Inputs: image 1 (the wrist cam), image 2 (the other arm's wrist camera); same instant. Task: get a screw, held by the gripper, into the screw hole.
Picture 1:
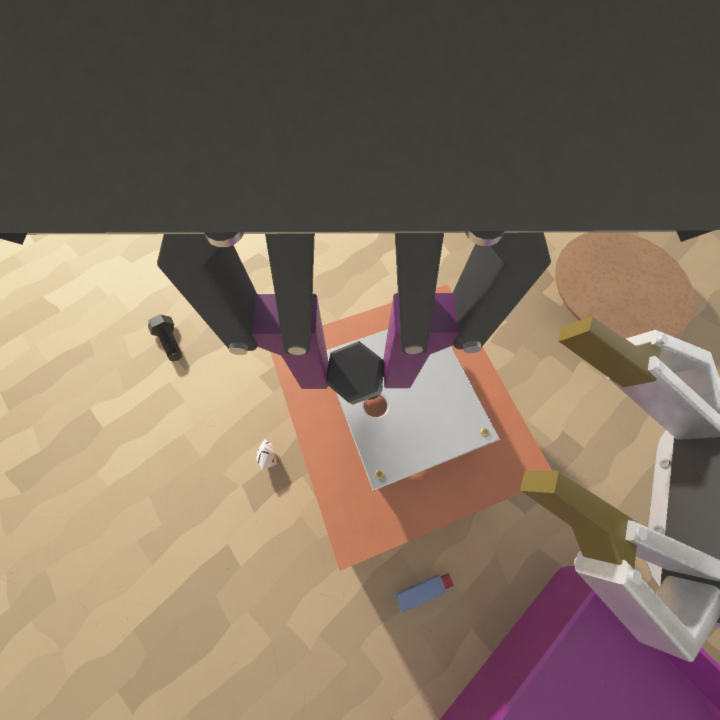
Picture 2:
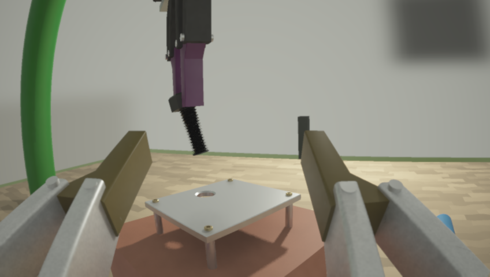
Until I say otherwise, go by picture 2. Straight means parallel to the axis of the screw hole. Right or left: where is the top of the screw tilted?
left
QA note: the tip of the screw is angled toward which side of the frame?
Right
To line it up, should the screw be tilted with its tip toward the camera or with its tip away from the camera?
Tilt it 7° with its tip away from the camera.
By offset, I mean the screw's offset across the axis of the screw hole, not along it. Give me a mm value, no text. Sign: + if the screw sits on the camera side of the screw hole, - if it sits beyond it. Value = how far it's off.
-3.6
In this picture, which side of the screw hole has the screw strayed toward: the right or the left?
It has strayed toward the left.
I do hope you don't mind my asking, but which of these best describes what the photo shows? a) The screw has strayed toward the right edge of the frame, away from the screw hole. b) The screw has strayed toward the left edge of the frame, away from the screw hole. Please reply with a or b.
b
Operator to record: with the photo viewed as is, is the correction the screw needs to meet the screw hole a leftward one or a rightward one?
Rightward
